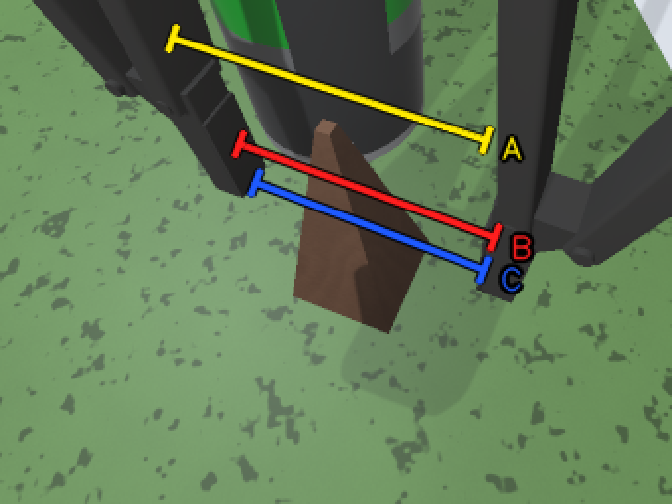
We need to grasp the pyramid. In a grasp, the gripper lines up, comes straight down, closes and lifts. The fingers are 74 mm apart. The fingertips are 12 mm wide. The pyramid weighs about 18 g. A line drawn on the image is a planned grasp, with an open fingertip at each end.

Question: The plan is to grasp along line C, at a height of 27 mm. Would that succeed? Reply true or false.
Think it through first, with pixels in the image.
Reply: Open fingertips: (255, 182) and (484, 269)
Way in: clear.
The fingers overlap it by 47 mm from their tips.
Width at the pads: 22 mm
Once gripped, the pads press on it about 10° from head-on.
Weight: about 18 g
Center of mass: (355, 238), 3 mm horizontally from the middle of where it's gripped
The pads can hold that.
Answer: true
